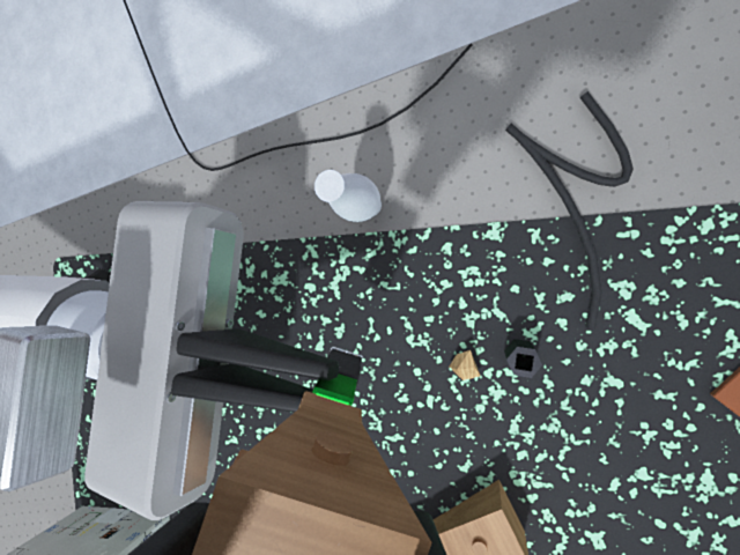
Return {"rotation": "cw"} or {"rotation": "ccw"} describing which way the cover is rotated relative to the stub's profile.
{"rotation": "cw"}

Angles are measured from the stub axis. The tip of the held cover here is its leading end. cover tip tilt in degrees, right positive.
-3

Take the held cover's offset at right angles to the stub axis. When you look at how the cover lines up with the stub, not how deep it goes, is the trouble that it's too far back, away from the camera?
No

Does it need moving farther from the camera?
Yes.

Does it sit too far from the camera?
No.
